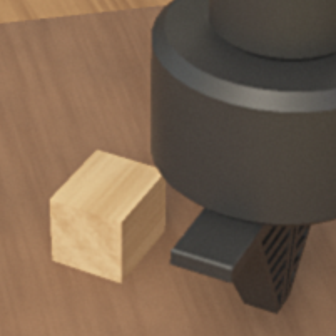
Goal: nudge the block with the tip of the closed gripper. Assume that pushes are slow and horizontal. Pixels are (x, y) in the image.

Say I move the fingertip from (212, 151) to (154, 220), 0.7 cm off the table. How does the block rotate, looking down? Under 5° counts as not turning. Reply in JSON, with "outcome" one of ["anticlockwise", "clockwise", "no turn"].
{"outcome": "clockwise"}
